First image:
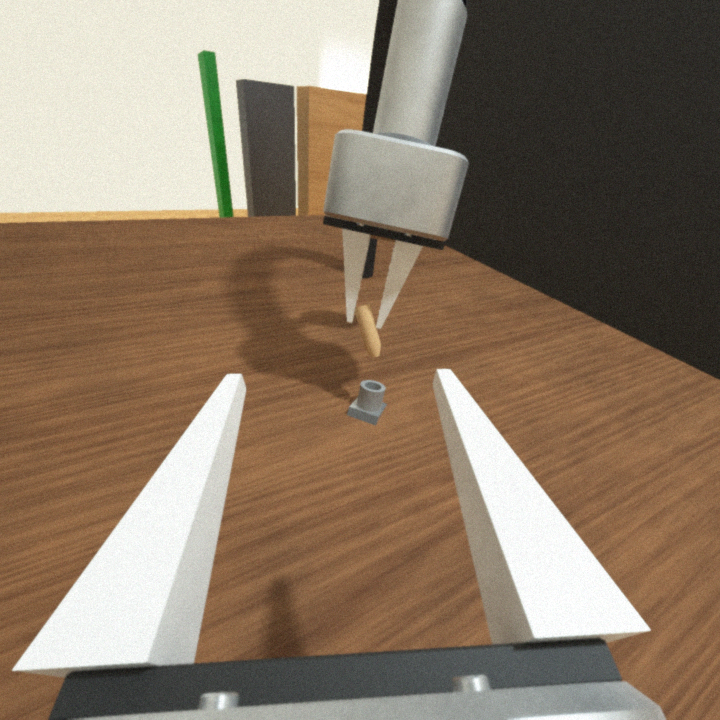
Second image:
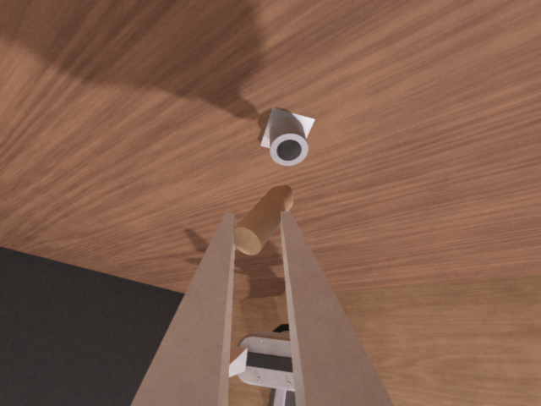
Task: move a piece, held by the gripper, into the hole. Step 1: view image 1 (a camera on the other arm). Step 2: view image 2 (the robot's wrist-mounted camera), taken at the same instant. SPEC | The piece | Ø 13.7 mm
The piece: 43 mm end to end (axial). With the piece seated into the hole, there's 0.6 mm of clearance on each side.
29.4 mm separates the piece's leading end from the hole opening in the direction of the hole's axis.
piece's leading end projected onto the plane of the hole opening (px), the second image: (283, 157)

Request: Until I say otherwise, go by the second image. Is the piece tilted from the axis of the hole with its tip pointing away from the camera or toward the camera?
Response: away

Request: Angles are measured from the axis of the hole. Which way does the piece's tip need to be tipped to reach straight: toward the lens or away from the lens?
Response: Toward the lens, by 17°.

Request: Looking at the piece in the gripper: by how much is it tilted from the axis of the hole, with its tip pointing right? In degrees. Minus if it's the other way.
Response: 24

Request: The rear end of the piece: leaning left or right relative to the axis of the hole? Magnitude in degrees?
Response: left, 24°
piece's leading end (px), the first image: (375, 356)
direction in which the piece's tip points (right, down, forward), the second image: [0.42, -0.49, 0.76]

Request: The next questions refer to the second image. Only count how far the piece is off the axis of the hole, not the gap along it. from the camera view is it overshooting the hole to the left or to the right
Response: to the left

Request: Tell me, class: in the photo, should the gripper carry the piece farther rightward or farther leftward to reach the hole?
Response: It should carry it farther rightward.
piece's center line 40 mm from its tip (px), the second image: (249, 236)
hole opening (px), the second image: (289, 150)
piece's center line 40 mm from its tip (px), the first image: (362, 309)
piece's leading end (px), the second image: (286, 190)
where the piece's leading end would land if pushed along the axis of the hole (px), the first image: (369, 387)
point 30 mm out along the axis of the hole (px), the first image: (379, 354)

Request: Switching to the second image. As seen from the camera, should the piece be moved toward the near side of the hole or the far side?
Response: near
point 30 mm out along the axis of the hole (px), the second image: (293, 184)
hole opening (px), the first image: (373, 385)

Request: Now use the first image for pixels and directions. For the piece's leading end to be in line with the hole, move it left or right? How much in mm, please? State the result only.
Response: right, 3.1 mm

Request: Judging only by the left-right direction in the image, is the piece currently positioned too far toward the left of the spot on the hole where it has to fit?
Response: Yes
